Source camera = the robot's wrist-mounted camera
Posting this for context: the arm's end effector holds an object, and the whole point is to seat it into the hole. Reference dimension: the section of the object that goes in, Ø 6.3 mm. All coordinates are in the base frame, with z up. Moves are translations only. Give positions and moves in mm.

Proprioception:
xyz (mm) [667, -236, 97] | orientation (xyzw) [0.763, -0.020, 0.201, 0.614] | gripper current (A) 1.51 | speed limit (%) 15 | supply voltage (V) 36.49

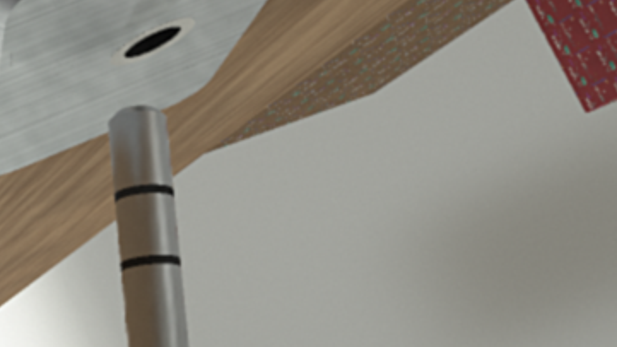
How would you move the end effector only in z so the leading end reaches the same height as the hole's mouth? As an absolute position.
[667, -236, 91]
